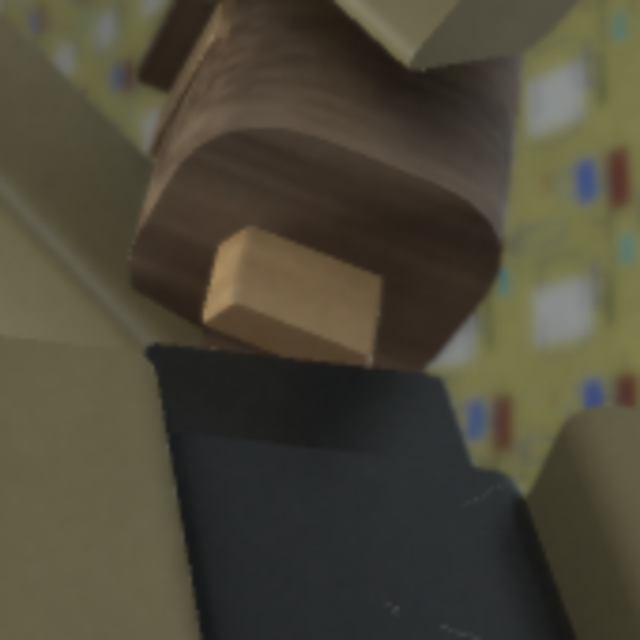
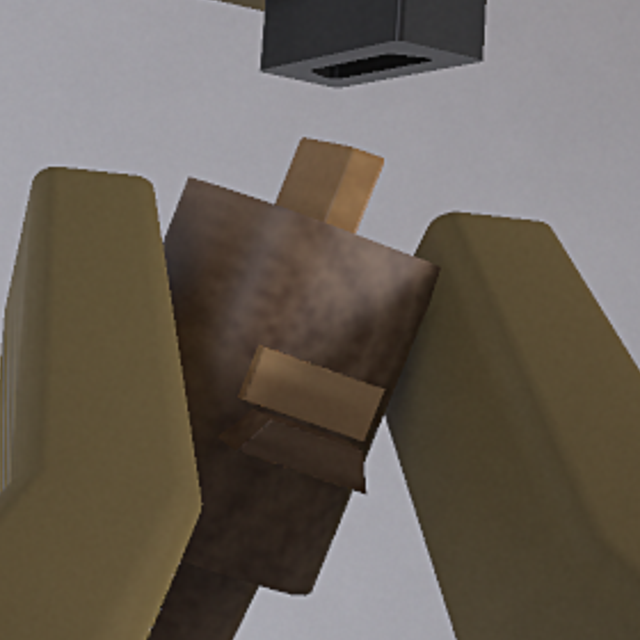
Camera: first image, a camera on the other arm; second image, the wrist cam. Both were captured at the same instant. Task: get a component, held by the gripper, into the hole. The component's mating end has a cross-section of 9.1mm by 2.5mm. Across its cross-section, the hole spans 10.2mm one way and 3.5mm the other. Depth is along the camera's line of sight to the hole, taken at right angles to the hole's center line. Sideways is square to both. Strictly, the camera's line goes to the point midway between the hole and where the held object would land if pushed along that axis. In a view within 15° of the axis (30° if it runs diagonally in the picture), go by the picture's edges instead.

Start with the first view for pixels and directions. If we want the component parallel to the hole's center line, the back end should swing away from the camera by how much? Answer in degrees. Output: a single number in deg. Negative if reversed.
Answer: 2
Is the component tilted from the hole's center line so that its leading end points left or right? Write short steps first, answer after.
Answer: Leading end at (291, 342)
20 mm back along its center line: (339, 105)
If it were straight, that would be at (237, 133)
The difference has a component of 105.8 px right
At about 17.91 px/mm, that's 105.8 / 17.91 = 5.9 mm
Its back end leans asin(5.9 / 20) = 17° that way, so its leading end points left
So: left
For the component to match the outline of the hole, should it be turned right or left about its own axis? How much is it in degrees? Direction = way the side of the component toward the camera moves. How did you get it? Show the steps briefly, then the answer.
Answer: Across its leading end, its midline runs from (214, 311) to (369, 374)
Matched to the hole, that would run from (210, 320) to (374, 365)
So it's rolled about 9° right
So: left, 9°
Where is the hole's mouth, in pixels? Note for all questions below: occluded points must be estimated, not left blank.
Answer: (275, 420)
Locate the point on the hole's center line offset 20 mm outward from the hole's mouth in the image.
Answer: (221, 193)
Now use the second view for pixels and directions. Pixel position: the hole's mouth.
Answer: (365, 66)
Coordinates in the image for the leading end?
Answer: (339, 146)
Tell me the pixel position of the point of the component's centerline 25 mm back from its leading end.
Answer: (217, 452)
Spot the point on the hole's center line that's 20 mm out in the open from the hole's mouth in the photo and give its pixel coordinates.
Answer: (346, 334)
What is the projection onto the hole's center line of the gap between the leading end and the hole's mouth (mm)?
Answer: 6.0 mm
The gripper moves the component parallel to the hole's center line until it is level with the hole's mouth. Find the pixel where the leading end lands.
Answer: (344, 68)
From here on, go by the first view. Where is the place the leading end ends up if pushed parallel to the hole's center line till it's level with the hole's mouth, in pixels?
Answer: (311, 418)
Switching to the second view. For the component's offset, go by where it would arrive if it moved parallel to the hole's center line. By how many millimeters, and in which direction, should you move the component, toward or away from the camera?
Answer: 1.0 mm toward the camera
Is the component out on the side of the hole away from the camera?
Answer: Yes
